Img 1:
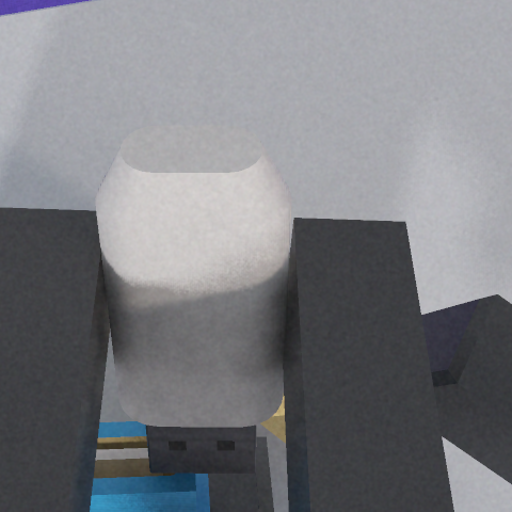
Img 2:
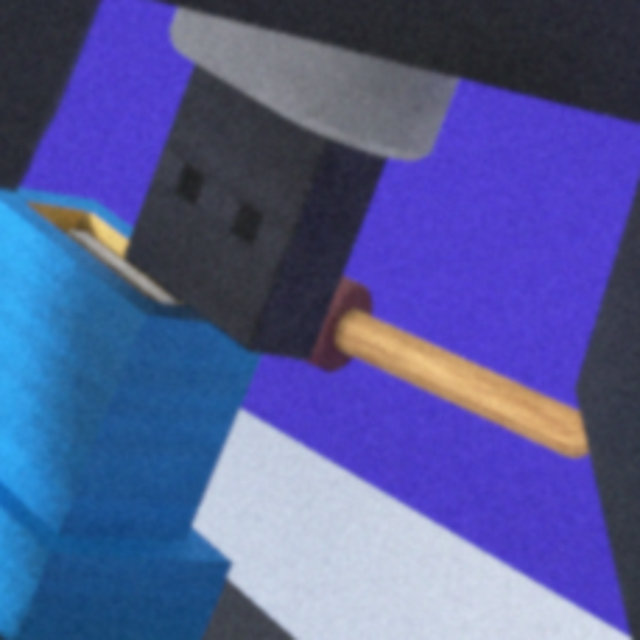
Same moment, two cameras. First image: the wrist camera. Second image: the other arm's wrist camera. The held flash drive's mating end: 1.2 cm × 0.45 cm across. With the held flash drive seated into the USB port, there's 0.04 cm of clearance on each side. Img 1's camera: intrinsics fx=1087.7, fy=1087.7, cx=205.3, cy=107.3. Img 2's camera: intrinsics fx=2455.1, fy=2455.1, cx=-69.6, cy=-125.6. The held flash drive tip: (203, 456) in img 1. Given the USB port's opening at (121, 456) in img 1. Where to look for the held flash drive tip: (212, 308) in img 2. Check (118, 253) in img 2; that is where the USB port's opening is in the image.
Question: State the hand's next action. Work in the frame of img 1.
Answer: Twist the held flash drive 4° counterclockwise, as seen from its back end. Shift the held flash drive 9.4 mm left and 1.2 mm farther from the camera. Then slide it straight in.
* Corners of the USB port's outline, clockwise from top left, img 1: (66, 439), (175, 435), (177, 475), (64, 479)
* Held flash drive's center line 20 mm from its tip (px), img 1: (198, 347)
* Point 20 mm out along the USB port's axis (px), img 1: (113, 348)
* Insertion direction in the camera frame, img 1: [-0.01, 0.77, 0.64]
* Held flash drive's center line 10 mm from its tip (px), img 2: (278, 134)
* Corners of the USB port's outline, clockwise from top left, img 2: (21, 200), (89, 211), (221, 310), (151, 300)
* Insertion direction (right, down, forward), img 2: [-0.35, 0.93, 0.14]
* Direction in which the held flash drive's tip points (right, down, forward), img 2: [-0.33, 0.94, 0.12]
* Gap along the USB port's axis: 1.2 mm
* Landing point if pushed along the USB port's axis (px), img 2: (204, 329)
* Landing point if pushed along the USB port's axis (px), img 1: (203, 462)
